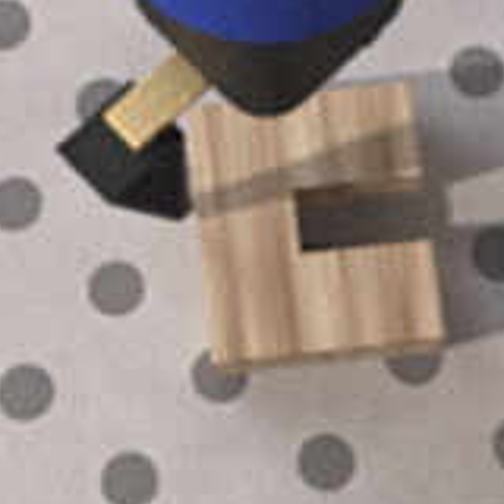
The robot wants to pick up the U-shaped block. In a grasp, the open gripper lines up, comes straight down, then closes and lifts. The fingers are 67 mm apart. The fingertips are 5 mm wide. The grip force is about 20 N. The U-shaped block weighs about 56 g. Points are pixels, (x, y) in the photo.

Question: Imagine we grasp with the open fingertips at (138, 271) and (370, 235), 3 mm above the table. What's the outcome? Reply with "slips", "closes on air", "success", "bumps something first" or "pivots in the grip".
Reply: success
